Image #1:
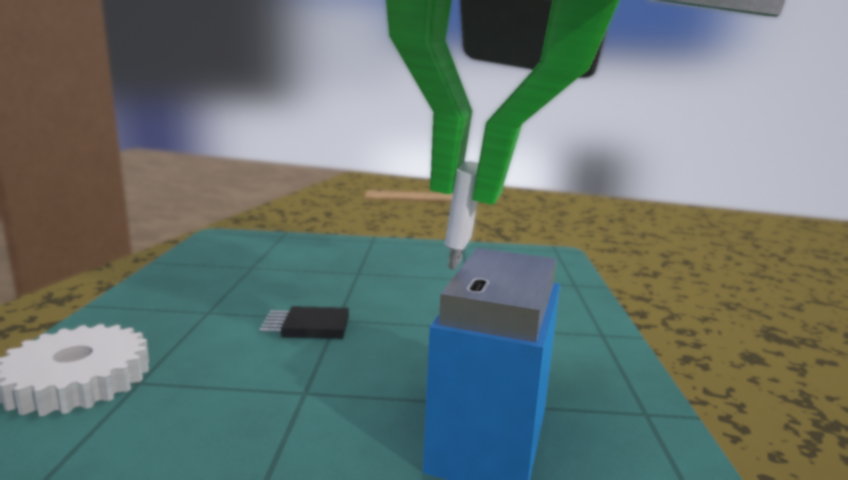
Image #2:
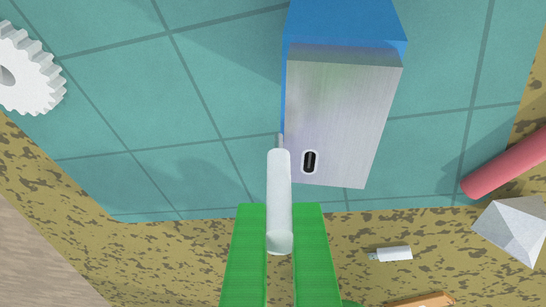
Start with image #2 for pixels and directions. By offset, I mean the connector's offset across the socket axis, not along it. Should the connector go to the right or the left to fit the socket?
It should go to the right.
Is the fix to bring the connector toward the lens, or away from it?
Away from the lens, 8.3 mm.
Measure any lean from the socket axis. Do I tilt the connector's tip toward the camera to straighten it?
No.
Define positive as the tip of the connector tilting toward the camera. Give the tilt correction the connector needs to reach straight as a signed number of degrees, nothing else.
-5
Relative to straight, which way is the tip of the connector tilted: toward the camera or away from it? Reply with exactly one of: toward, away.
toward
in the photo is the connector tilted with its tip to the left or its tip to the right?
left
